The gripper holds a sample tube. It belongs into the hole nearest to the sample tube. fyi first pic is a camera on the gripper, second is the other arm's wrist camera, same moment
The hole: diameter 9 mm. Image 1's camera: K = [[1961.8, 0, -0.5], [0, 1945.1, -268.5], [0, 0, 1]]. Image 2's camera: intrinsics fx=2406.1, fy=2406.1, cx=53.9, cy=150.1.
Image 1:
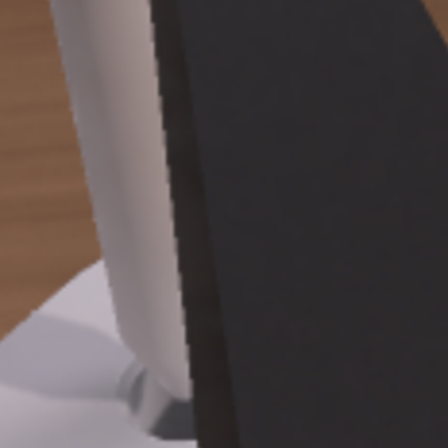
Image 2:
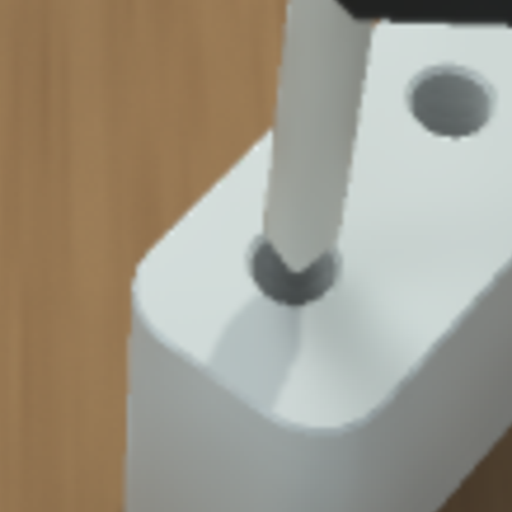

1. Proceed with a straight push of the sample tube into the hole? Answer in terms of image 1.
Yes. It's lined up and straight, so guide it straight in.
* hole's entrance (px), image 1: (183, 389)
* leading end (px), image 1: (183, 390)
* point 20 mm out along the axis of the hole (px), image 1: (145, 192)
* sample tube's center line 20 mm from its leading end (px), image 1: (145, 193)
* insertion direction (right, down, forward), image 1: [0.18, 0.88, 0.44]
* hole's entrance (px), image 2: (293, 265)
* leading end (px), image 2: (296, 263)
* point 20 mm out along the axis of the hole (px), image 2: (309, 151)
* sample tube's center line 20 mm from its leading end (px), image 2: (312, 150)
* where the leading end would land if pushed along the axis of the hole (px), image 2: (296, 264)
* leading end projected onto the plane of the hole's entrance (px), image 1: (183, 392)
